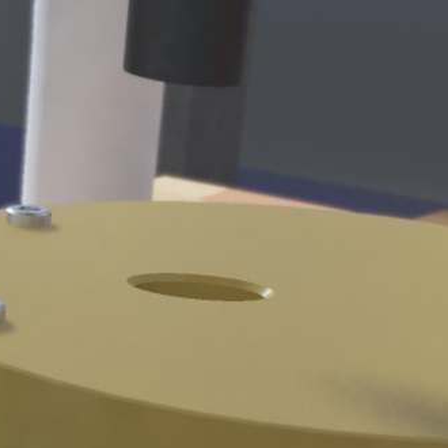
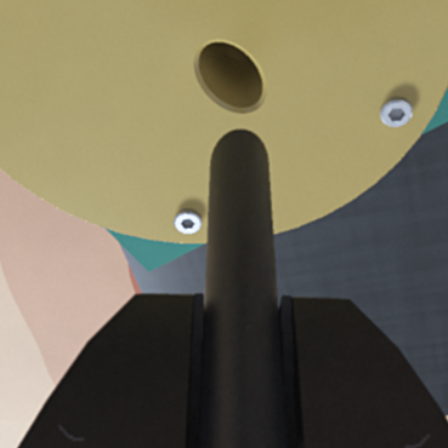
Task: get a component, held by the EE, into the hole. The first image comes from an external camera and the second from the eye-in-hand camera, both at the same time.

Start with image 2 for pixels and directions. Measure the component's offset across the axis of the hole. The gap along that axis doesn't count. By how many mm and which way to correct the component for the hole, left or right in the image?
3.1 mm left

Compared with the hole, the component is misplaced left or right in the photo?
Right

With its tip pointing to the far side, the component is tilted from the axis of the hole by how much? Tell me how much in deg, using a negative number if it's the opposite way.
2

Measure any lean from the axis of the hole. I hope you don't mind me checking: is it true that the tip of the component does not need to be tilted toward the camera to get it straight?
No

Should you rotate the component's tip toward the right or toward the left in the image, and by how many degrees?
Toward the right, 3°

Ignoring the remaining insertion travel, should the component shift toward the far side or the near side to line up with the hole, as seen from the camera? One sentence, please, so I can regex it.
It should shift toward the near side.

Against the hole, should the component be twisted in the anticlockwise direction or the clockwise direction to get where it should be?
anticlockwise
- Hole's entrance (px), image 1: (199, 286)
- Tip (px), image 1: (182, 75)
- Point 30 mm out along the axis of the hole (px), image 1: (229, 29)
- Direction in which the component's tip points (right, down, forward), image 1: [-0.02, 0.91, 0.42]
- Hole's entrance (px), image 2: (230, 77)
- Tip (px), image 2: (239, 167)
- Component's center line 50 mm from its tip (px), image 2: (241, 384)
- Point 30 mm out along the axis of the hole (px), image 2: (221, 166)
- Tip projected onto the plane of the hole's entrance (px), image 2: (245, 95)
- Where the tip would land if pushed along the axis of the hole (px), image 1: (159, 283)
